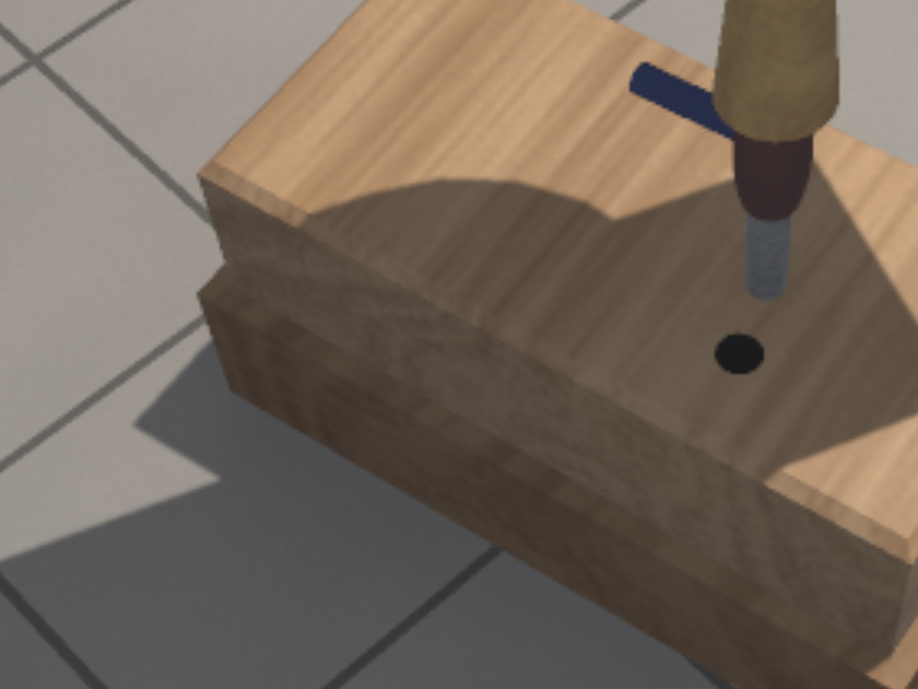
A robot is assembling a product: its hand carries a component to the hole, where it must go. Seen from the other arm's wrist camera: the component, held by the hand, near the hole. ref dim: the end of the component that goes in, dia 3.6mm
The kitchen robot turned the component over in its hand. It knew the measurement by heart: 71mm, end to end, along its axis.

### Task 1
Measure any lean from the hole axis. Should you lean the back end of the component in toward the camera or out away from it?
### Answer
toward
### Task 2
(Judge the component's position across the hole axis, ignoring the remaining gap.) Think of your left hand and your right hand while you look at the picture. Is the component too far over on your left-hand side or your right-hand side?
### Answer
It's too far over on the right-hand side.
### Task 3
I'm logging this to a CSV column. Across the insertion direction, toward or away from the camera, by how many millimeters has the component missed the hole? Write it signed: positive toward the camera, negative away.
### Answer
-7.0
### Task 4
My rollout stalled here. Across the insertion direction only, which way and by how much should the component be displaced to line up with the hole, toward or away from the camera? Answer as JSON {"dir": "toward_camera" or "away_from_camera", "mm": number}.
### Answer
{"dir": "toward_camera", "mm": 7.0}
